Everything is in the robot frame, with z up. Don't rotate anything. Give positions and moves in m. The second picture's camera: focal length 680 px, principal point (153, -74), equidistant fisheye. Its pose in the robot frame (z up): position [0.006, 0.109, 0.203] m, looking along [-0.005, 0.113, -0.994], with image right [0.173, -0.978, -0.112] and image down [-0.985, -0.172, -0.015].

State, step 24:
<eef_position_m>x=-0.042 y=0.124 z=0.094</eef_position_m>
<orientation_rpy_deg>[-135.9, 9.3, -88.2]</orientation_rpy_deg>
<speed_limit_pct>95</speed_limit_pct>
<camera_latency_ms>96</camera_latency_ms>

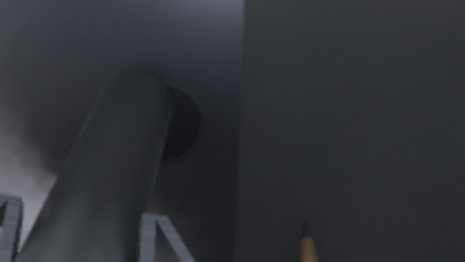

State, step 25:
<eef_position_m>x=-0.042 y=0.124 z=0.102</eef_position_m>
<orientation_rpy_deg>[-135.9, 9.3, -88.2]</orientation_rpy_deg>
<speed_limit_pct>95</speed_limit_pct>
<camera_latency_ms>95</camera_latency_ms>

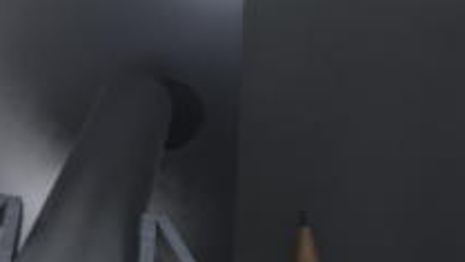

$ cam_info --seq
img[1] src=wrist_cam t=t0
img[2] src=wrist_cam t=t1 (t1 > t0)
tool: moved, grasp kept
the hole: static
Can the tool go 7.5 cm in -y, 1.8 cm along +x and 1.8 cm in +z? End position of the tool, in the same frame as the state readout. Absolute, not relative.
x=-0.024 y=0.049 z=0.120
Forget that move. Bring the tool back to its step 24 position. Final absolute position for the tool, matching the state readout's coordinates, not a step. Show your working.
Now at x=-0.042 y=0.124 z=0.102
Move by x=0.000 y=0.000 z=-0.008
x: -0.042 + 0.000 = -0.042
y: 0.124 + 0.000 = 0.124
z: 0.102 - 0.008 = 0.094
Answer: x=-0.042 y=0.124 z=0.094
